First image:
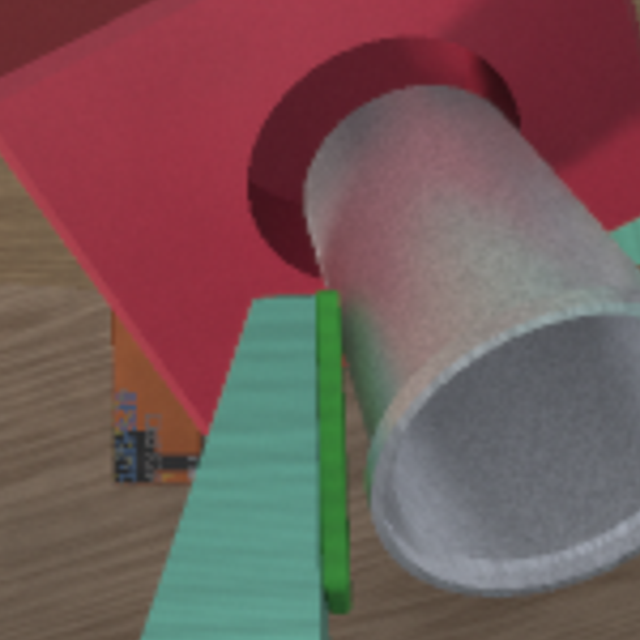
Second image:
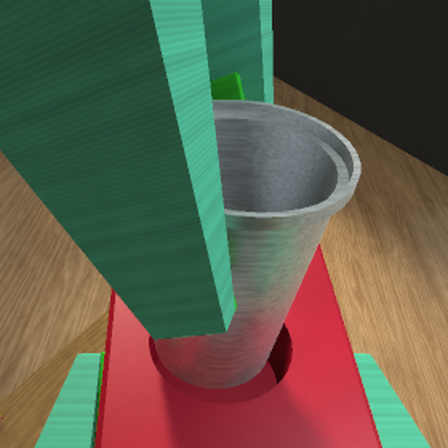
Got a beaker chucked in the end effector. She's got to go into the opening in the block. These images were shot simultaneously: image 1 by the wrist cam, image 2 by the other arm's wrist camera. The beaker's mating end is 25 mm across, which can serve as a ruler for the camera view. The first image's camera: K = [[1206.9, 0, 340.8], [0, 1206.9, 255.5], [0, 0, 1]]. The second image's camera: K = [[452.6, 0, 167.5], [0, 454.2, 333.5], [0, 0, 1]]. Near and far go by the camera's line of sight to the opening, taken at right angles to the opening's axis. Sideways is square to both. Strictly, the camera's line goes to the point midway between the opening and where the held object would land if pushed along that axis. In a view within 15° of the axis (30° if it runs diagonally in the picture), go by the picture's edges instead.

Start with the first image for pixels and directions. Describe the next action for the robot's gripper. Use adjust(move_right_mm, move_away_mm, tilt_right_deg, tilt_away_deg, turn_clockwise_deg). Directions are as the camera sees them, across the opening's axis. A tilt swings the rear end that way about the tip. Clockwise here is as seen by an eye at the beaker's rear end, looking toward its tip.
adjust(-1.5, -2.3, 2, 2, 0)
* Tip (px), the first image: (414, 186)
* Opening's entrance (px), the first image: (387, 168)
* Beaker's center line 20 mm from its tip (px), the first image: (471, 292)
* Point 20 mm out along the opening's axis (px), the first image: (450, 273)
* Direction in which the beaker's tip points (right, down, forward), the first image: [-0.23, -0.57, 0.79]
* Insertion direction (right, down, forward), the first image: [-0.28, -0.57, 0.77]
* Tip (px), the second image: (211, 340)
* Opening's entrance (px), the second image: (220, 340)
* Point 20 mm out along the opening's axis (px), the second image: (229, 276)
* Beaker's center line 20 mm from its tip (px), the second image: (223, 271)
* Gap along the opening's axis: 2.3 mm
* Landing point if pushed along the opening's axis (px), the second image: (210, 346)
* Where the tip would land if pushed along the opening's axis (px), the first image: (407, 175)
